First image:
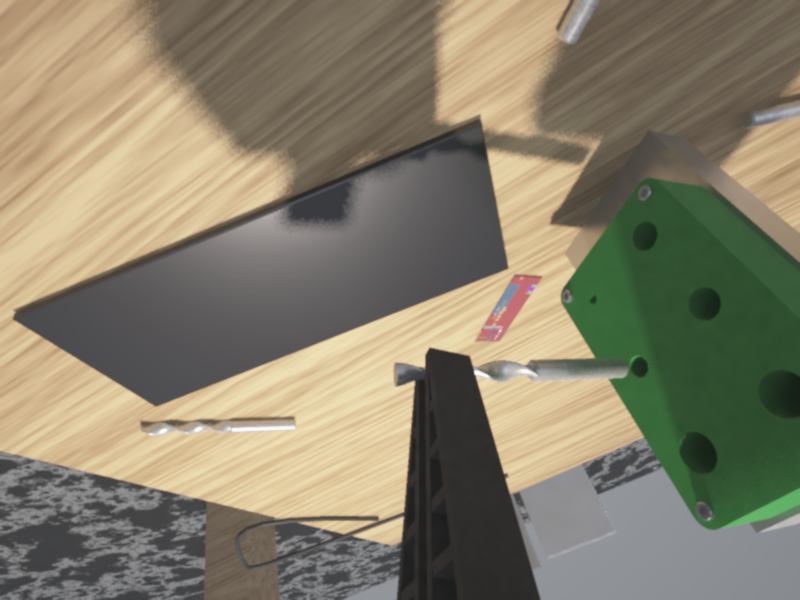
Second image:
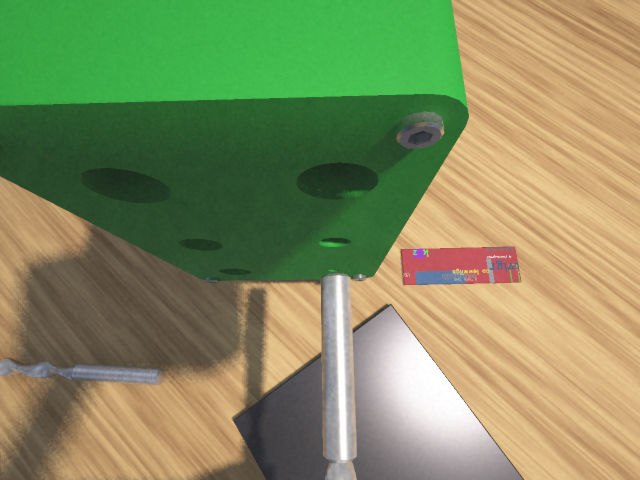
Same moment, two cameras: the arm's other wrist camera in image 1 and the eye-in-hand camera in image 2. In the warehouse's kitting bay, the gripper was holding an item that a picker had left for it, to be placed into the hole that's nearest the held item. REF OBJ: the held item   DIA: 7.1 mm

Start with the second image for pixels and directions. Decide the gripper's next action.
It's lined up and straight, so push it straight in.

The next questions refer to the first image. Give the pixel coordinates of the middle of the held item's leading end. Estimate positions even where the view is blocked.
[621, 367]

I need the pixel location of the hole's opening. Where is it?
[638, 366]

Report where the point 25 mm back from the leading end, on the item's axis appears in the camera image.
[564, 369]

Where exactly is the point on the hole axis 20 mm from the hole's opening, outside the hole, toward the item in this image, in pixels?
[595, 368]

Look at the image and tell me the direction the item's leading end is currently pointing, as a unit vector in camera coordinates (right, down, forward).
[0.93, 0.03, 0.37]

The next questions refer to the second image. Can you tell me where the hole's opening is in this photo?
[334, 242]

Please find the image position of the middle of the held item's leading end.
[335, 275]

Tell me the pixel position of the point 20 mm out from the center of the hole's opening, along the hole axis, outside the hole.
[336, 326]

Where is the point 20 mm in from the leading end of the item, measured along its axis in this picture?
[337, 364]

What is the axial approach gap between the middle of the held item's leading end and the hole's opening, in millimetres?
8 mm

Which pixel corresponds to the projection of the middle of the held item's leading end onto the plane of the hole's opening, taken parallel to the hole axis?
[334, 242]

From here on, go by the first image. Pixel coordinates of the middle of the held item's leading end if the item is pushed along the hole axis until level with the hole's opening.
[639, 367]
